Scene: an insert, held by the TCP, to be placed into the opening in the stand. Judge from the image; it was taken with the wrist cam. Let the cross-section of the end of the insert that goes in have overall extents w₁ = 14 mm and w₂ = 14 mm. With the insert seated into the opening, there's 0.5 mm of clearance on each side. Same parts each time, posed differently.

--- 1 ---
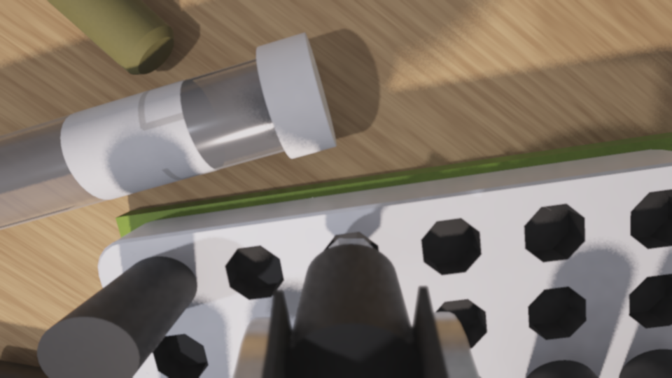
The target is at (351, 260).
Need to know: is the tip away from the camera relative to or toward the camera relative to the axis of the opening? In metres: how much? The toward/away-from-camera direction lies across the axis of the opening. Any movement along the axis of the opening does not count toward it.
Toward, 0.0022 m
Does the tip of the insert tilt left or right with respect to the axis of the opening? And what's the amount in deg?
Right, 1°
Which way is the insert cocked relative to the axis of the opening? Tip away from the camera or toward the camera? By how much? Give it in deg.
Toward, 1°
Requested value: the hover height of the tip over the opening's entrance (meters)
0.0084 m

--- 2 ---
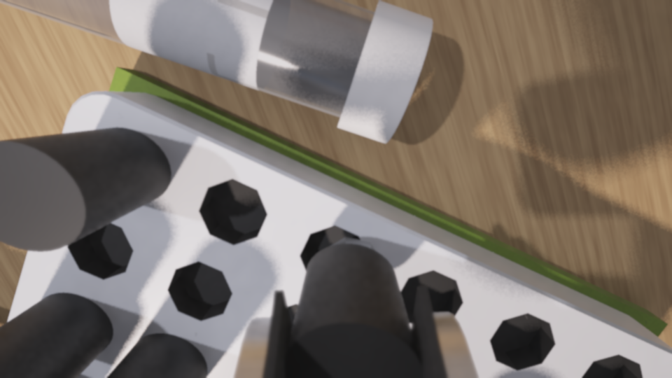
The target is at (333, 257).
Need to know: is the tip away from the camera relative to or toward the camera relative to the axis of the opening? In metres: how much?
Away, 0.0019 m
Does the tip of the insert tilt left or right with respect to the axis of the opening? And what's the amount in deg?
0°
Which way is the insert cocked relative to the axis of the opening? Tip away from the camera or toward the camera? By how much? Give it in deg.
0°
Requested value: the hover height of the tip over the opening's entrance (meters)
0.0002 m

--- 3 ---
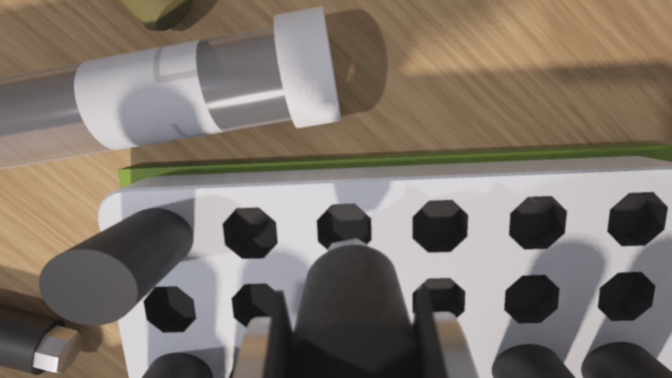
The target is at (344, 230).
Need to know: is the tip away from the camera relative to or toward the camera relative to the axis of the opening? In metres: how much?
Away, 0.0043 m
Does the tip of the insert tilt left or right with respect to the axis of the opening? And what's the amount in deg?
Right, 1°
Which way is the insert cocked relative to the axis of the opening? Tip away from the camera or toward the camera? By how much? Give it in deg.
Away, 1°
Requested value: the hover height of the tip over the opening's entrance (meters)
0.0146 m

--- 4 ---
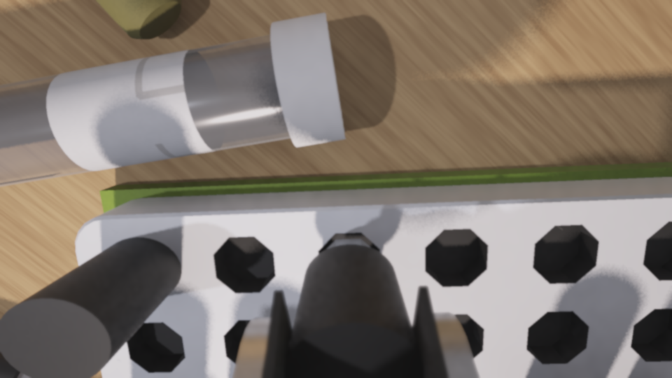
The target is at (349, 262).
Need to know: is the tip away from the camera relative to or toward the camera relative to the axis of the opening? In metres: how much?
0.0000 m
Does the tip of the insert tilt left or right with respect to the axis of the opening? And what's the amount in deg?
0°
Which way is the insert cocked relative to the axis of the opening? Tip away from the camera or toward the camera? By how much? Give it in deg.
0°
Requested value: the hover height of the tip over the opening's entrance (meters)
0.0024 m

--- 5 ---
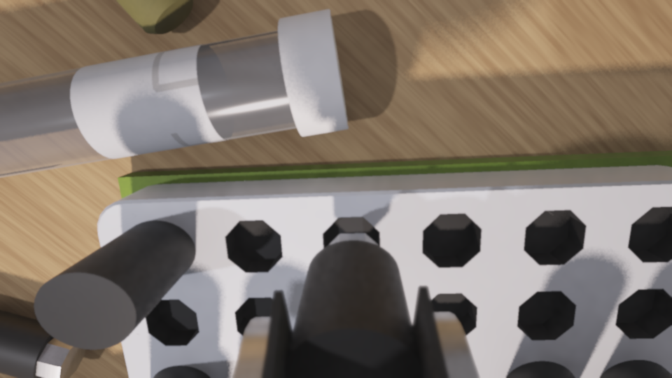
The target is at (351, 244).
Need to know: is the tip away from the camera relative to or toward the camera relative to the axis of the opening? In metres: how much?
0.0000 m
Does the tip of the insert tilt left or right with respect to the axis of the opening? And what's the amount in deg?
Right, 1°
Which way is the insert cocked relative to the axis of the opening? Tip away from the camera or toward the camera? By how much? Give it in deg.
Toward, 2°
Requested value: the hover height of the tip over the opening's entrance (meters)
0.0099 m

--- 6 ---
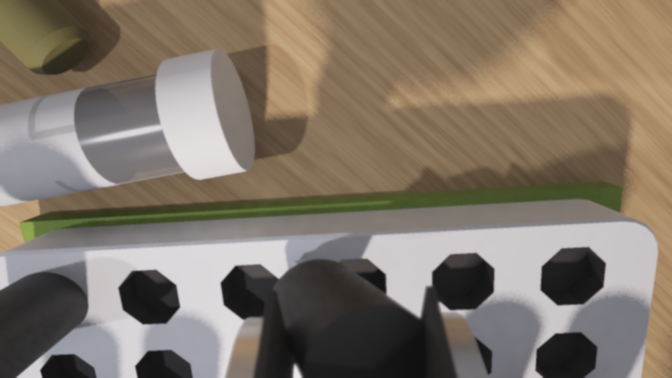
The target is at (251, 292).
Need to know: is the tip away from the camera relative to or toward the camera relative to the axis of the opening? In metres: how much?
Toward, 0.0076 m
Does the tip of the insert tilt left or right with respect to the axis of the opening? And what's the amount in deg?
Left, 15°
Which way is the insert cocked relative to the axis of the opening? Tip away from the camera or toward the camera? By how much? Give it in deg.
Away, 16°
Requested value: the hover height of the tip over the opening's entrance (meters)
0.0030 m

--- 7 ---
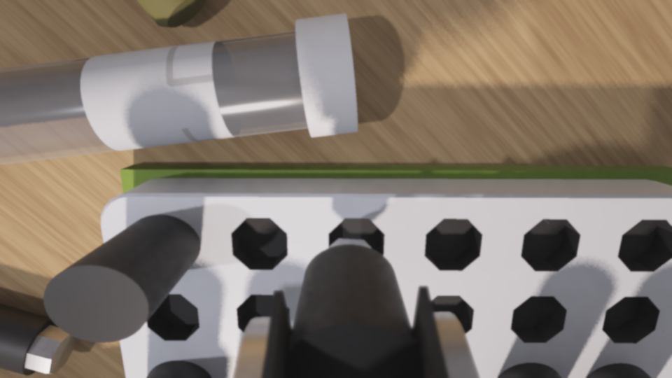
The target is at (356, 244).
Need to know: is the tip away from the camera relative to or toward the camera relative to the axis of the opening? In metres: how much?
Away, 0.0002 m
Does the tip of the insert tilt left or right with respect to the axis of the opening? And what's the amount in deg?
Right, 1°
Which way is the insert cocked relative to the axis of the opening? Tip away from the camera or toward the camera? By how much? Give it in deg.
Away, 2°
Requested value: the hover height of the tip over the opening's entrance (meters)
0.0118 m

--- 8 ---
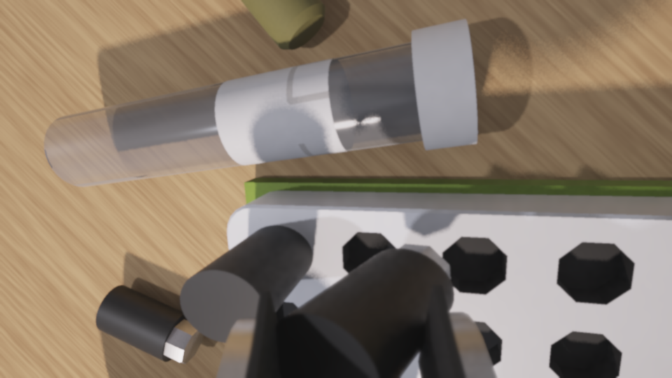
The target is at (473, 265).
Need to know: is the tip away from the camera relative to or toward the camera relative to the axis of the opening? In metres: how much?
Toward, 0.0027 m
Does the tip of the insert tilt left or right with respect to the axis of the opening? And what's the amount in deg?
Right, 19°
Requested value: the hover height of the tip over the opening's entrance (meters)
0.0114 m
